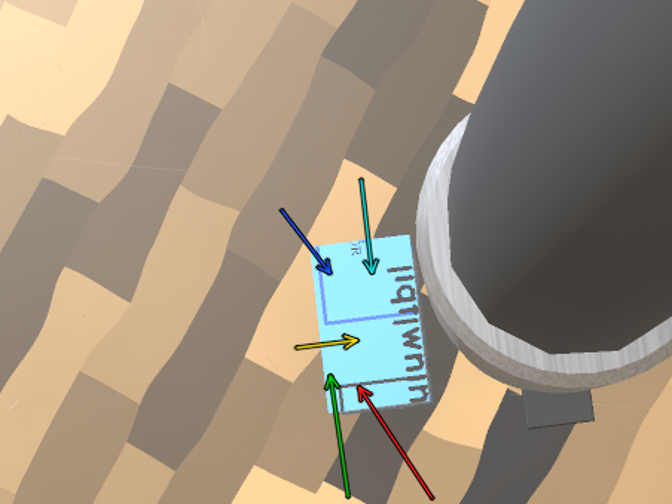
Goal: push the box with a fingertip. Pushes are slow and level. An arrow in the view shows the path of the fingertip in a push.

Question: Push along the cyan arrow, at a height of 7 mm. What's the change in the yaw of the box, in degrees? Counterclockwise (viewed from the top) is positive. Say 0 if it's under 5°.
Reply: 0
